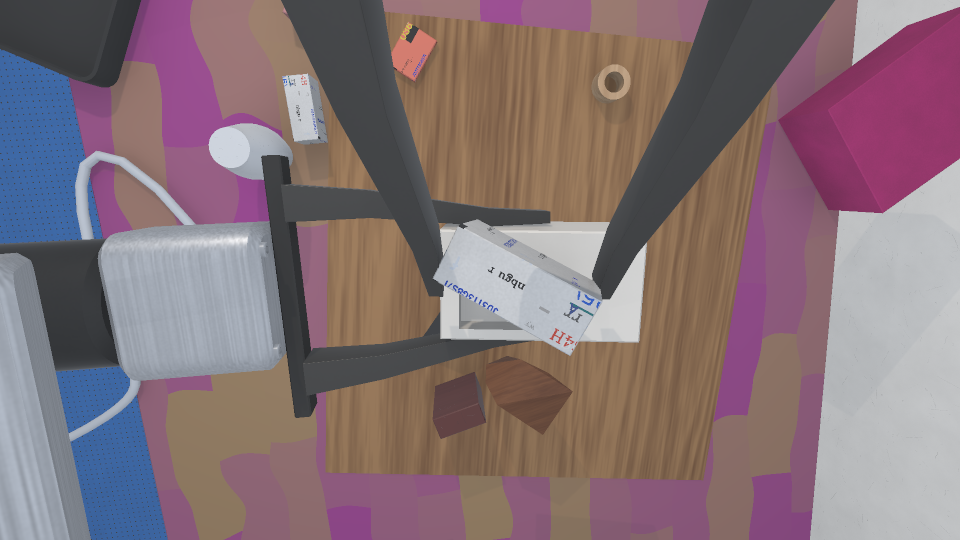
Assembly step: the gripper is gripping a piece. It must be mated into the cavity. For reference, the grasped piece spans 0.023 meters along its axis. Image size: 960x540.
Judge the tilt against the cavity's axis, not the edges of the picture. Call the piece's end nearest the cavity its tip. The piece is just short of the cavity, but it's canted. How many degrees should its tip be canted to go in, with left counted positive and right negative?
+11°

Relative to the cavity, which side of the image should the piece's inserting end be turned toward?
Left

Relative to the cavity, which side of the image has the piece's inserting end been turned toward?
Right

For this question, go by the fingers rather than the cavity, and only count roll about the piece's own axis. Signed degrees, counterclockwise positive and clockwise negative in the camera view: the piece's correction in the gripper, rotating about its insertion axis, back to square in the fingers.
26°

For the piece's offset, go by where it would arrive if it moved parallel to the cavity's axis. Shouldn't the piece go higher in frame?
No

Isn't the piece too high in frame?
Yes

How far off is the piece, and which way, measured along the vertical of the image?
12.4 mm toward the top

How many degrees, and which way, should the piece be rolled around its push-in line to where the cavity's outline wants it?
26° counterclockwise.

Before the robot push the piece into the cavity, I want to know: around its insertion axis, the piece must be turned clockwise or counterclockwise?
Counterclockwise

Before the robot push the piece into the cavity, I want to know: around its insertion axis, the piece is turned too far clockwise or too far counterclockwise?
Too far clockwise
